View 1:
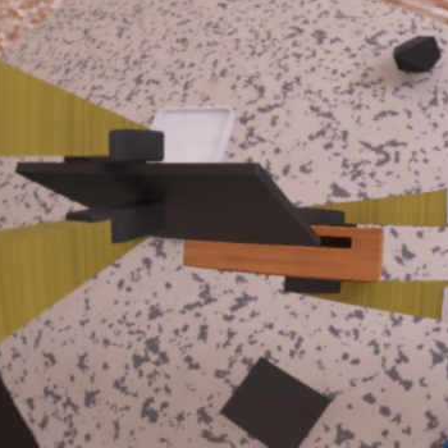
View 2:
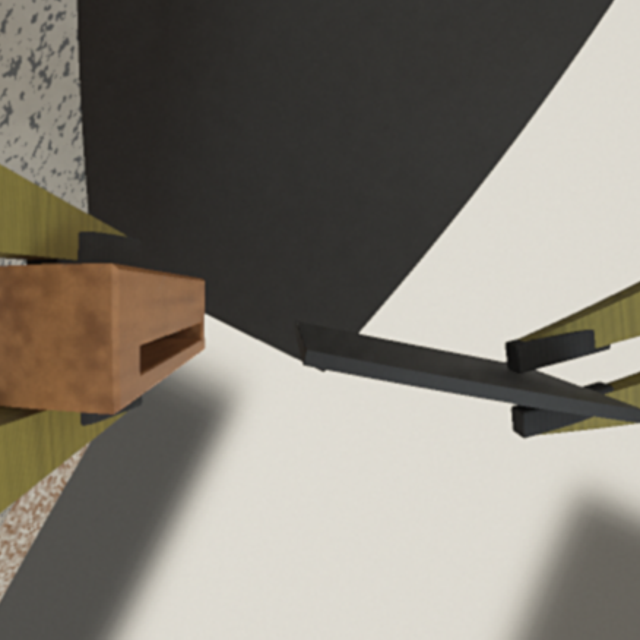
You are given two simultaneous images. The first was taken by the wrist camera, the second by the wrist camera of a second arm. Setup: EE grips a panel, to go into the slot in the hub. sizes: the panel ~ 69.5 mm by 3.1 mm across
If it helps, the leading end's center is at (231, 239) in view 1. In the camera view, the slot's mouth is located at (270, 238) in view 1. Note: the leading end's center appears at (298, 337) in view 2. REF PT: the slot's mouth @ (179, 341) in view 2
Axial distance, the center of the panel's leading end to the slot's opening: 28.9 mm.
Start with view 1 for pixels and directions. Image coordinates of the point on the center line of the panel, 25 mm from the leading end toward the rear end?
(207, 224)
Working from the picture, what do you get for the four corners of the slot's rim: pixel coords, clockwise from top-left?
(197, 227), (351, 237), (350, 249), (196, 238)
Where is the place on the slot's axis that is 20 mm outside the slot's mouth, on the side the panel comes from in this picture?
(257, 239)
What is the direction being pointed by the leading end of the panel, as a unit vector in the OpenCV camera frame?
[0.29, 0.38, 0.88]
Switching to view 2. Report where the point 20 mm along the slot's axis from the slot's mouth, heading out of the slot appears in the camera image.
(261, 342)
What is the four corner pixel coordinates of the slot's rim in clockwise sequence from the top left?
(140, 345), (202, 322), (202, 339), (140, 374)
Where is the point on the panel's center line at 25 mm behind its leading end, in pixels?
(393, 356)
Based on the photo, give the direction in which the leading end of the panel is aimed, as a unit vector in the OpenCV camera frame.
[-0.98, -0.20, 0.08]
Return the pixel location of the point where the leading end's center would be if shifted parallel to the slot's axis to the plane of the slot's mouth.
(185, 336)
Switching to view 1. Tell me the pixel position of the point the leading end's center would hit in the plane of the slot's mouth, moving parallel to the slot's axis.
(254, 238)
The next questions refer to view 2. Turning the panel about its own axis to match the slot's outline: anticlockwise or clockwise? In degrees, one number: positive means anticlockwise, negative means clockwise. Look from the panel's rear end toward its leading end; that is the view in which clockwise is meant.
-1
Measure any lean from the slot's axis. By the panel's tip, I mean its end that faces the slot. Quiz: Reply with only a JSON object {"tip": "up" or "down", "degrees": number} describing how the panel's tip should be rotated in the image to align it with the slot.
{"tip": "down", "degrees": 11}
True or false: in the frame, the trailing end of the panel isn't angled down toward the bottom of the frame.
False
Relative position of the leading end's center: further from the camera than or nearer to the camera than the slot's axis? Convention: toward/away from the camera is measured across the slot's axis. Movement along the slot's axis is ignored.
Further
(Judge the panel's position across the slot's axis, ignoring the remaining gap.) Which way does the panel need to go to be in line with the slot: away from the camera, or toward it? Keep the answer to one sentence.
It needs to go toward the camera.
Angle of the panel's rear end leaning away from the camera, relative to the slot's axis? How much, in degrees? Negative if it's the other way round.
1
